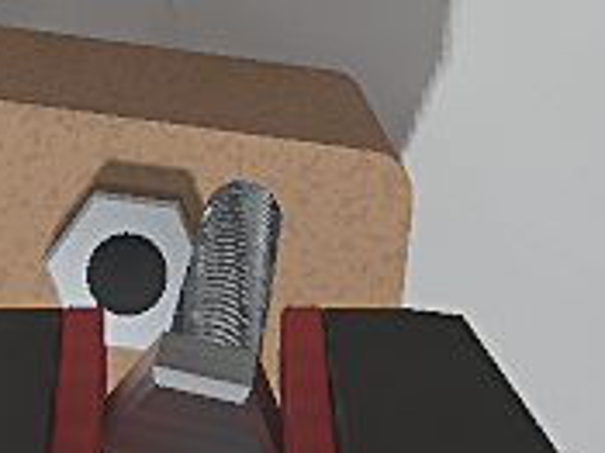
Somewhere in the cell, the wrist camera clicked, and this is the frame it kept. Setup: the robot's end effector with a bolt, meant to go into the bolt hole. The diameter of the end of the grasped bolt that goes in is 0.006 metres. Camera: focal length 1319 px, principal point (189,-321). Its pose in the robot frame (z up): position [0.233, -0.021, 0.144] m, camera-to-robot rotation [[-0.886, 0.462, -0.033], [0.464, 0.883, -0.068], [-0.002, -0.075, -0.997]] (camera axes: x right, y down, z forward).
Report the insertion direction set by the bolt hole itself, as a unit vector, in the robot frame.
[0.00, 0.00, -1.00]
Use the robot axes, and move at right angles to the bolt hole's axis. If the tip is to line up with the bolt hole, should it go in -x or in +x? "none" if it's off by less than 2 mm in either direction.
+x
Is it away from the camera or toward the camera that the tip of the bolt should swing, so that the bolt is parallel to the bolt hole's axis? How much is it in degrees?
7.2 deg away
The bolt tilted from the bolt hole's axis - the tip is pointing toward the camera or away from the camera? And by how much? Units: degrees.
7.2 deg toward
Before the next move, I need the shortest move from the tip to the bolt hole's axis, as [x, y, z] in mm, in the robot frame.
[11.4, 2.1, 0.0]
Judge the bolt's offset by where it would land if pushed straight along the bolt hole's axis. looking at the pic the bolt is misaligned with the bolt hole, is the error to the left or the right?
to the right
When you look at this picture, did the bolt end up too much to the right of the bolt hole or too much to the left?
right
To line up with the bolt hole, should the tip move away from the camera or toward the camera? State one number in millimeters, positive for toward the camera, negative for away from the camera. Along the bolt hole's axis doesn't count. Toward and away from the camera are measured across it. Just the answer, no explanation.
-7.4
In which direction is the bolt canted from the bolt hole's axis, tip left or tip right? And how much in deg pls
7.8 deg right
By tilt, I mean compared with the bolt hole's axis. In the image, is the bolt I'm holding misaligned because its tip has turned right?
Yes
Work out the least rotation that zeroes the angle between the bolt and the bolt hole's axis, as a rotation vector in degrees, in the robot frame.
[3, -10, 0]
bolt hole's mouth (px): (127,274)
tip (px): (243,215)
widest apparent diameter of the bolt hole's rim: 84 px
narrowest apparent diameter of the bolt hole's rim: 81 px
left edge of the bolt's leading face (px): (205,212)
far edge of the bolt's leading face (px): (243,253)
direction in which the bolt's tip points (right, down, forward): [0.14, -0.05, 0.99]
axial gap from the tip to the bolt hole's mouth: 7.9 mm
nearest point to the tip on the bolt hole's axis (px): (121,313)
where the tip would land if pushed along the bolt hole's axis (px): (239,183)
